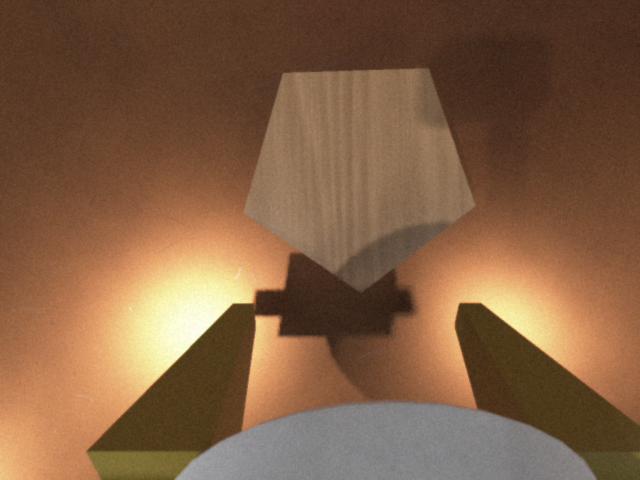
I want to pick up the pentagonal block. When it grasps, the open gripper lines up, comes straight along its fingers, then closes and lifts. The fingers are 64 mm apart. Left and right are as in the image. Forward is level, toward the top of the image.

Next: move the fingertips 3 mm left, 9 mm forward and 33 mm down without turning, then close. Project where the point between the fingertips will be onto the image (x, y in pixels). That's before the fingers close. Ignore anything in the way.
(341, 273)

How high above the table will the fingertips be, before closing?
8 mm

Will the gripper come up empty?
Yes.

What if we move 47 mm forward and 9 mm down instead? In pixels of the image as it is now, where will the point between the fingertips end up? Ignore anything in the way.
(353, 168)

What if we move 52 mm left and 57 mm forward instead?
(188, 133)
